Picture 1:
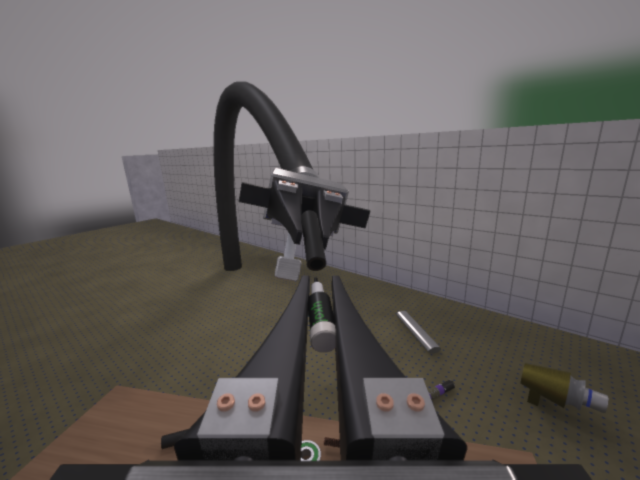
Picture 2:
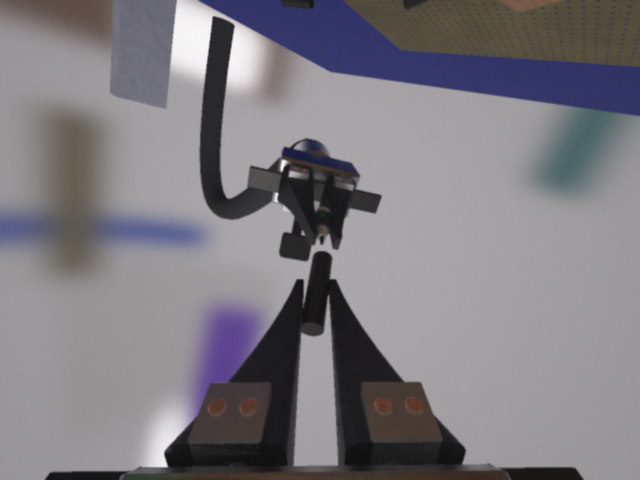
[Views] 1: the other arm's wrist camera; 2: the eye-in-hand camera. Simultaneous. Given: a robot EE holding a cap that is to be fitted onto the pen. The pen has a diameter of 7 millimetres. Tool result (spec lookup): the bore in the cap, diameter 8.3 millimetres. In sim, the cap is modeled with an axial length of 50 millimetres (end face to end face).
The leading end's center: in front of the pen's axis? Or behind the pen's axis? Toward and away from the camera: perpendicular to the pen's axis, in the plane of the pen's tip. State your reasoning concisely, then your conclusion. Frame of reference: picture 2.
Leading end at [322, 257], pen at [321, 243]
Gap along the axis ≈ 11.0 mm
Pushed straight on, it lands at [322, 248]
Its miss has a component of 5.0 px away from the viewer
Scale that way ≈ 1.36 px/mm
Offset = 5.0 / 1.36 = 3.7 mm
Answer: behind

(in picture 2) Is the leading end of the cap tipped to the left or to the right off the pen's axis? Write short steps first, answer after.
Leading end at [322, 257]
50 mm back along its center line: [311, 329]
If it were straight, that would be at [321, 312]
The difference has a component of 9.6 px to the left
At about 2.09 px/mm, that's 9.6 / 2.09 = 4.6 mm
Its back end leans asin(4.6 / 50) = 5° that way, so its leading end points to the right
Answer: right

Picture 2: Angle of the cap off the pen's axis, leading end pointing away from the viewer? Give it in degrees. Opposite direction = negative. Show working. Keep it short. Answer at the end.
If it were straight, the cap would be seen about 31° from end-on
It's seen about 45° from end-on
Its back end leans 45 - 31 = 14° away from the viewer, so its leading end points toward the viewer
Answer: -14

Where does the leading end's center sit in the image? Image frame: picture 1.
[316, 264]

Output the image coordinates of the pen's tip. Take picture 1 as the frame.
[315, 278]

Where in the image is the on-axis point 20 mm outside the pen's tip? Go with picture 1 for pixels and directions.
[313, 262]

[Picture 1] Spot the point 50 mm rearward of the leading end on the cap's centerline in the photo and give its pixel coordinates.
[309, 217]

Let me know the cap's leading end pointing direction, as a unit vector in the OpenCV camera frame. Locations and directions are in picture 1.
[0.12, 0.62, -0.77]

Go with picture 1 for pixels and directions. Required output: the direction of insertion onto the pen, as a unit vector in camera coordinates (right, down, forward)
[0.09, 0.39, -0.91]

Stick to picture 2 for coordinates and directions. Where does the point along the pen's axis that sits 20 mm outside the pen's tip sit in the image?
[321, 259]

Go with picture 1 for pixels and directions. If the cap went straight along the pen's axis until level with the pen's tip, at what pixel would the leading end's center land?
[318, 273]

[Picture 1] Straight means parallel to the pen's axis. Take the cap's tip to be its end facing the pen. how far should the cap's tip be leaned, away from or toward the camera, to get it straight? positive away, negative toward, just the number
-15°

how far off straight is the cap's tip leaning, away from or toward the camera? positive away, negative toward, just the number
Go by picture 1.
+15°
